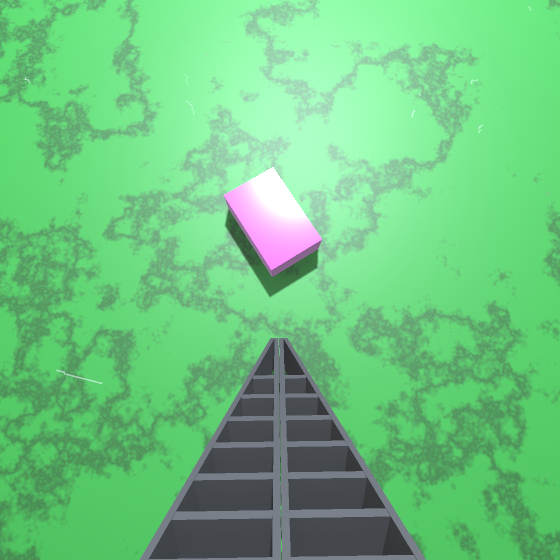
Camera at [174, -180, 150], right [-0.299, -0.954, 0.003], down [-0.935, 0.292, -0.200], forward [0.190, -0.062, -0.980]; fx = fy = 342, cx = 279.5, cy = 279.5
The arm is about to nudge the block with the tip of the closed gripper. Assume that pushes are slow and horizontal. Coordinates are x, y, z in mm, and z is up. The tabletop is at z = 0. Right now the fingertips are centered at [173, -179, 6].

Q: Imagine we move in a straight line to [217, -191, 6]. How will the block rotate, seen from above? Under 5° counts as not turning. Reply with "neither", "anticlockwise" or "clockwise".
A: neither
